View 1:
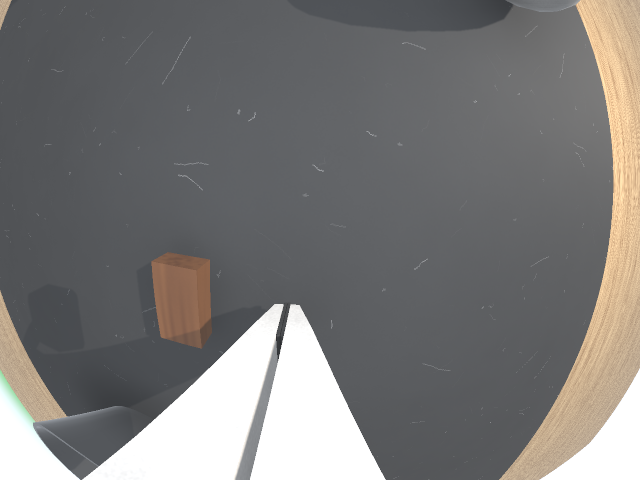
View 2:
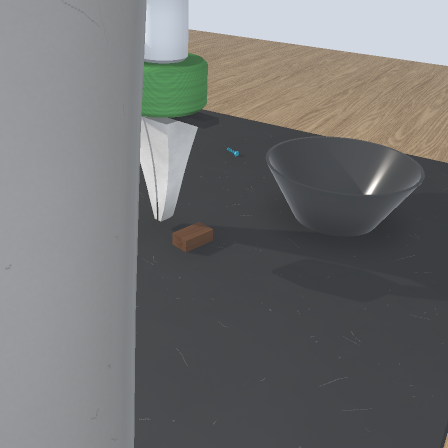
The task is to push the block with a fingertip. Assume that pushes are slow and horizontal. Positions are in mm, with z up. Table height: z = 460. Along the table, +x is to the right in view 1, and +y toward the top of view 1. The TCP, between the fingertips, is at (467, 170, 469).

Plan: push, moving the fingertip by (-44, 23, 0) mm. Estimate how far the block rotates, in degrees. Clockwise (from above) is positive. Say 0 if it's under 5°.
-43
